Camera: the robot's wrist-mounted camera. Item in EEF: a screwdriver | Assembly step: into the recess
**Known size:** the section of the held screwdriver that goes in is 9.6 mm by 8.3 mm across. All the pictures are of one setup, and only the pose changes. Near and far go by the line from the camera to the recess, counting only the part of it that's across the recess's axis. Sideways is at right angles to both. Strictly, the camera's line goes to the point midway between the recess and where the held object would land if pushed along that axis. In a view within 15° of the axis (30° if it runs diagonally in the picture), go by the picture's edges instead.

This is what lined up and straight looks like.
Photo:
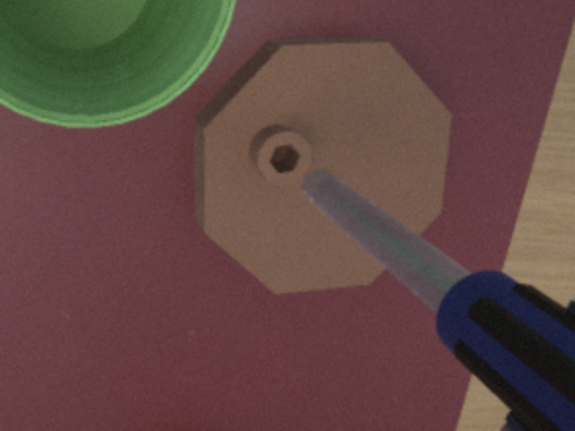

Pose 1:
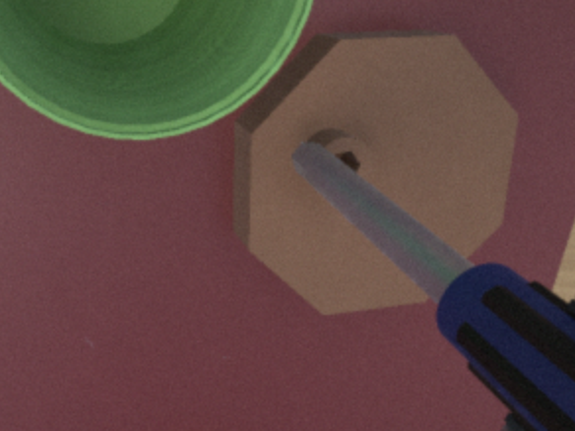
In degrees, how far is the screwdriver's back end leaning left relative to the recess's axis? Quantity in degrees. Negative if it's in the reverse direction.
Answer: 0
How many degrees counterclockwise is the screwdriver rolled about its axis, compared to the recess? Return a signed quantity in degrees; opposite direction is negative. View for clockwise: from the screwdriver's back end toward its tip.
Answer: -16
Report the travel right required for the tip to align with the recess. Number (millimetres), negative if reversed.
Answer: 11.7
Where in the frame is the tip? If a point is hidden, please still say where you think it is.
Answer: [306, 156]
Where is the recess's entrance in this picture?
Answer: [343, 167]
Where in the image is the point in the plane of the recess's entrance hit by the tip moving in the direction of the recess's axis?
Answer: [305, 155]
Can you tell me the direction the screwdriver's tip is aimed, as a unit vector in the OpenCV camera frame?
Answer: [-0.23, -0.37, 0.90]

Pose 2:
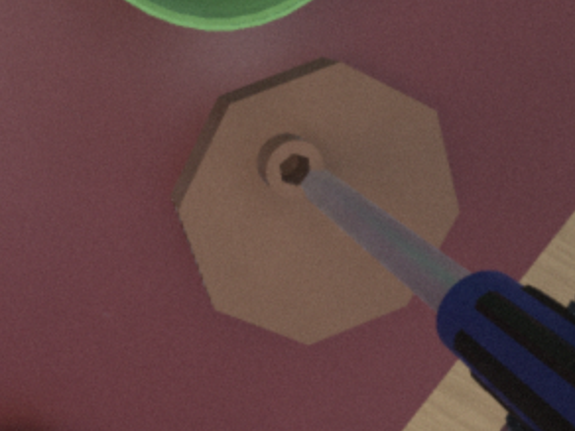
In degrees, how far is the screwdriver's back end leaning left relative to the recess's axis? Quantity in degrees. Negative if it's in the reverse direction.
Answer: -2
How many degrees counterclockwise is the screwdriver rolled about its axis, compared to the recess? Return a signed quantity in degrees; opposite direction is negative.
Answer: 15
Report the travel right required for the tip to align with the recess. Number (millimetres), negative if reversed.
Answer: -2.6
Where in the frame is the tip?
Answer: [316, 183]
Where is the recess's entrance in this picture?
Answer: [295, 169]
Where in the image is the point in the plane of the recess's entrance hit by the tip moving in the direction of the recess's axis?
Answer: [303, 174]
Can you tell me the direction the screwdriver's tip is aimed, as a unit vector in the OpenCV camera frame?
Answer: [-0.19, -0.30, 0.94]

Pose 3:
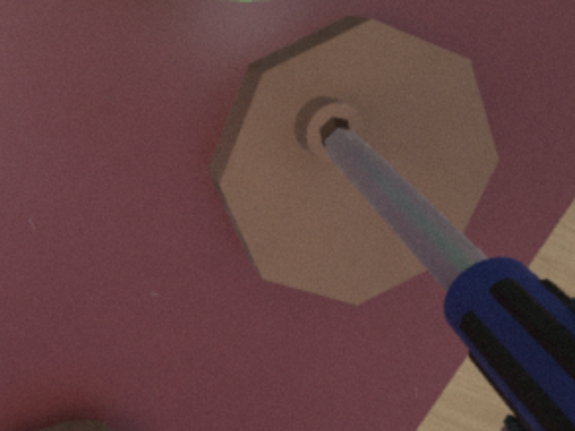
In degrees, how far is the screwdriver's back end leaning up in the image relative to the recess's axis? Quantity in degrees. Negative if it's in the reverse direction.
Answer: -7
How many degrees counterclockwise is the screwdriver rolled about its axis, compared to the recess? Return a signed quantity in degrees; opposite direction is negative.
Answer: 1
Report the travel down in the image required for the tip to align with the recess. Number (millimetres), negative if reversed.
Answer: -1.7
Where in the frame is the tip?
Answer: [340, 142]
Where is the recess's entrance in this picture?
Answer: [335, 132]
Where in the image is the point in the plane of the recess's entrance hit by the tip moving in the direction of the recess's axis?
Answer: [325, 134]
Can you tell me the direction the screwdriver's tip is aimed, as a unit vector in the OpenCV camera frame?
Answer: [-0.13, -0.41, 0.90]

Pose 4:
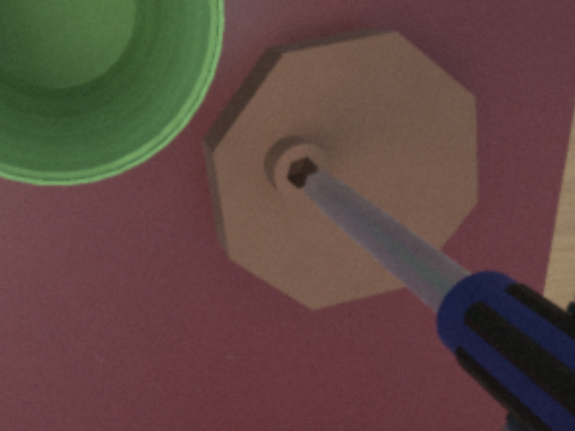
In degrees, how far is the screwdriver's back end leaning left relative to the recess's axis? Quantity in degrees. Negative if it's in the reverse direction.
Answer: 0
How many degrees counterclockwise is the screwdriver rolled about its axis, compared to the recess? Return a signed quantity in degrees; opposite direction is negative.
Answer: 0
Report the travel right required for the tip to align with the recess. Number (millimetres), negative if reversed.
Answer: 0.0
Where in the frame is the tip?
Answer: [318, 185]
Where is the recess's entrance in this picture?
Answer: [302, 172]
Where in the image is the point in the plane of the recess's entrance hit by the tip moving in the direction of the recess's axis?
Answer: [302, 173]
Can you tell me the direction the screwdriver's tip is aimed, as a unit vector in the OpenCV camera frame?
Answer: [-0.18, -0.29, 0.94]

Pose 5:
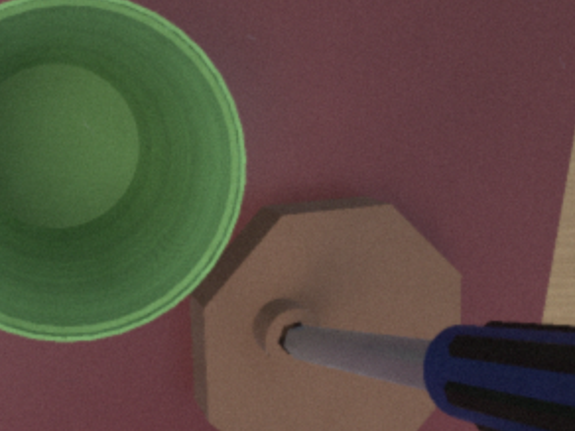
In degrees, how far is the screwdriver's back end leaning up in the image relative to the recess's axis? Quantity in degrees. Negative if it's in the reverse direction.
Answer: 12
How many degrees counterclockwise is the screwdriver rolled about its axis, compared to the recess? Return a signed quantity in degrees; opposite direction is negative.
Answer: -3
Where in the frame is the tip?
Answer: [298, 342]
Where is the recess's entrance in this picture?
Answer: [294, 338]
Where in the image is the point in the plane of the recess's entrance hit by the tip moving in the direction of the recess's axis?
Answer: [294, 338]
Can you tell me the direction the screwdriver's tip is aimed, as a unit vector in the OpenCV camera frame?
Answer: [-0.22, 0.15, 0.96]

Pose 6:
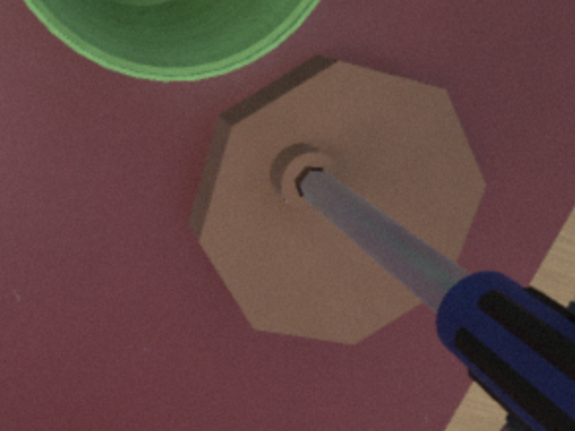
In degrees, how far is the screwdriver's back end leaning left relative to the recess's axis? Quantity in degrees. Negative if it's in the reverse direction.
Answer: 0
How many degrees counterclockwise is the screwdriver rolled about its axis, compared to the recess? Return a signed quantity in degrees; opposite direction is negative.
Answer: 0
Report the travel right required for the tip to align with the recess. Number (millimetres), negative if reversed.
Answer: -0.2
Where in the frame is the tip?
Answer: [315, 185]
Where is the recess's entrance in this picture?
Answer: [311, 182]
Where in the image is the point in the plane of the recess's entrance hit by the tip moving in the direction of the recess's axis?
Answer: [311, 182]
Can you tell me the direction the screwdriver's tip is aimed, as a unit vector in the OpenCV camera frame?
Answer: [-0.19, -0.29, 0.94]

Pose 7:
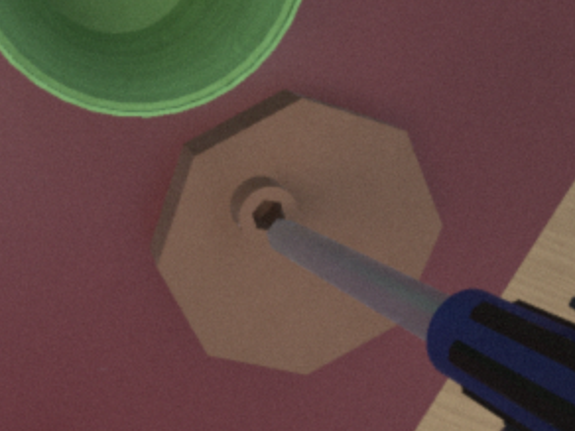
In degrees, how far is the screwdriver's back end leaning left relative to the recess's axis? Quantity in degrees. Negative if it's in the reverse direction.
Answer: -6
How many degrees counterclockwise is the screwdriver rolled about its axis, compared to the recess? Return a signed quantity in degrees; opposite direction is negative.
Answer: -2
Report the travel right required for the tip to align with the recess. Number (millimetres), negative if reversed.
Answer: -1.4
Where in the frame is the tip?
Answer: [280, 234]
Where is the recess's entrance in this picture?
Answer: [268, 215]
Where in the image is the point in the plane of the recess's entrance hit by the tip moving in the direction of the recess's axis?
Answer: [273, 225]
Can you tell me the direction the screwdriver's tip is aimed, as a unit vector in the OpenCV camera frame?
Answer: [-0.29, -0.16, 0.94]
